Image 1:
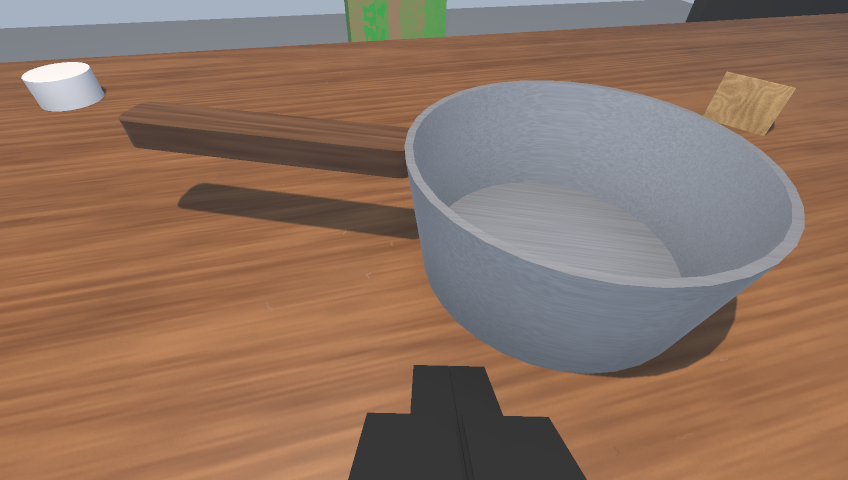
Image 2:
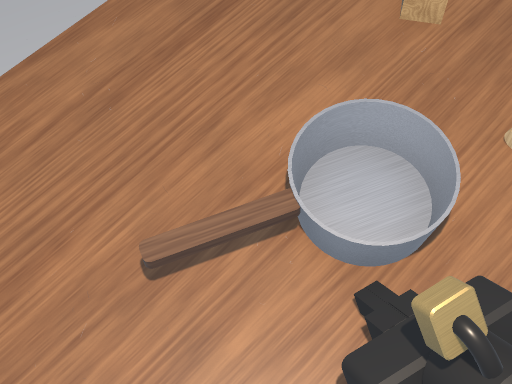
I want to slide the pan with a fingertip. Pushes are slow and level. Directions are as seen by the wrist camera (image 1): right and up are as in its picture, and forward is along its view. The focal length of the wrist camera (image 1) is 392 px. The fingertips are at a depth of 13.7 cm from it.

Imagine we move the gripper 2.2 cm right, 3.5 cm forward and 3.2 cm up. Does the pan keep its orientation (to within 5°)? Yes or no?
Yes

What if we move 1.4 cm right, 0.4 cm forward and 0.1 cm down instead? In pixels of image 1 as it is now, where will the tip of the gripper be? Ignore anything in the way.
(486, 392)

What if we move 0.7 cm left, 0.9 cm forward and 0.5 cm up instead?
(428, 370)

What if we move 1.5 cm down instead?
(447, 436)
